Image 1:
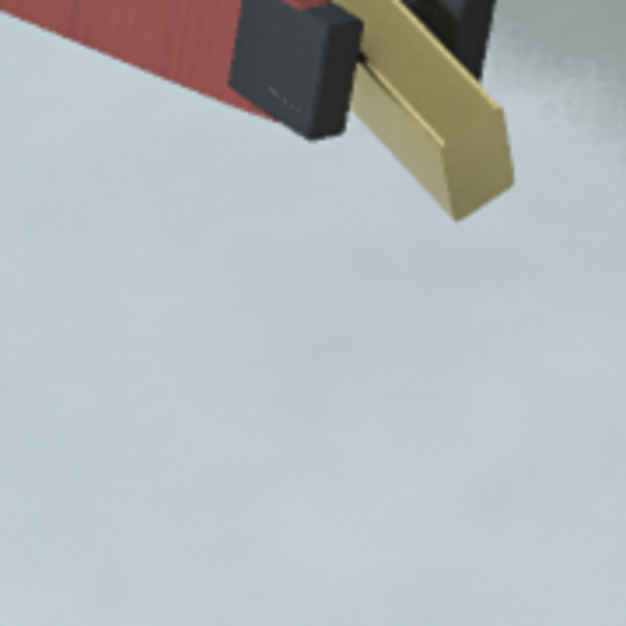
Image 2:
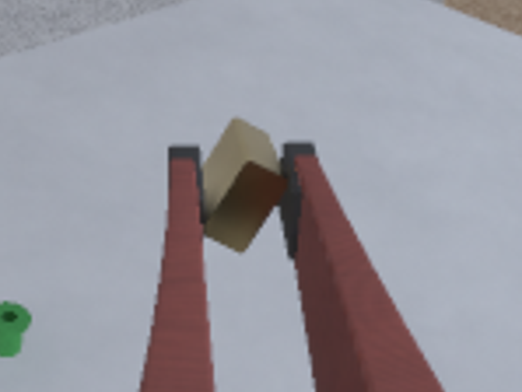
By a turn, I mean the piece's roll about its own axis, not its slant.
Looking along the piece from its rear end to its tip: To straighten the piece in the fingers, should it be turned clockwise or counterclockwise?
Counterclockwise
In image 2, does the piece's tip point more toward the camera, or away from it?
Away
